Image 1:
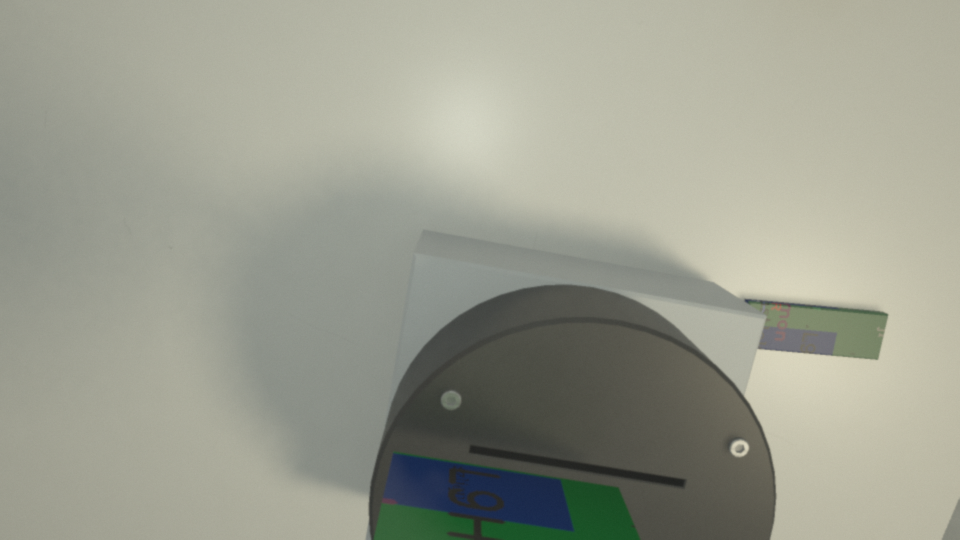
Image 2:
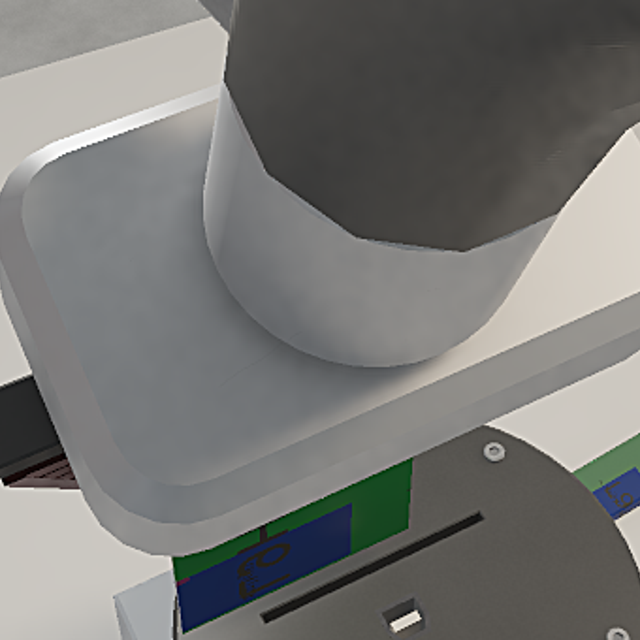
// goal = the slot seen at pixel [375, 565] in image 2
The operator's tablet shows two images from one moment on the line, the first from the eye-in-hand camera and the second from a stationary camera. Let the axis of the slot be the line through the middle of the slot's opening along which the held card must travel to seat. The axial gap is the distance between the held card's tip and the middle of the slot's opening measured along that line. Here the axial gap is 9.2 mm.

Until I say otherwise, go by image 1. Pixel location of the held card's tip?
(506, 470)

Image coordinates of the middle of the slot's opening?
(578, 467)

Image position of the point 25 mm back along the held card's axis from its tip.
(513, 530)

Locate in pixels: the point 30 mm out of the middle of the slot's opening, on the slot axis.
(600, 535)

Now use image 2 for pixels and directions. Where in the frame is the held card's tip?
(297, 579)

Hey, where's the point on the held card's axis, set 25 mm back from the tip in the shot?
(295, 520)

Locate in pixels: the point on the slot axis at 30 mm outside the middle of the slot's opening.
(377, 496)

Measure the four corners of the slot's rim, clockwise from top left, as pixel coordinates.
(262, 614), (478, 511), (483, 519), (266, 622)

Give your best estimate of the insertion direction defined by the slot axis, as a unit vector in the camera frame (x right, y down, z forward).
[-0.01, 0.69, 0.72]

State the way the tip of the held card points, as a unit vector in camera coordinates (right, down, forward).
[-0.01, 0.69, 0.72]

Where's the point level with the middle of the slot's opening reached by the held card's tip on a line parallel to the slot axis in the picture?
(298, 599)

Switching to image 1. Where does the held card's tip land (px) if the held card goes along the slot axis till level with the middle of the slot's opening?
(504, 452)

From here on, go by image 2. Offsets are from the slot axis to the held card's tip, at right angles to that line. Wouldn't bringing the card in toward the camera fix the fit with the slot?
No

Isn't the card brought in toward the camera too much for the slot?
Yes

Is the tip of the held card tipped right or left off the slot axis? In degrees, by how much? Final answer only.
0 degrees

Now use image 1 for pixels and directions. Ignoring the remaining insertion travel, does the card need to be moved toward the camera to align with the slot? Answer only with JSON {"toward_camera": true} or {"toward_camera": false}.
{"toward_camera": false}

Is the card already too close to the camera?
Yes
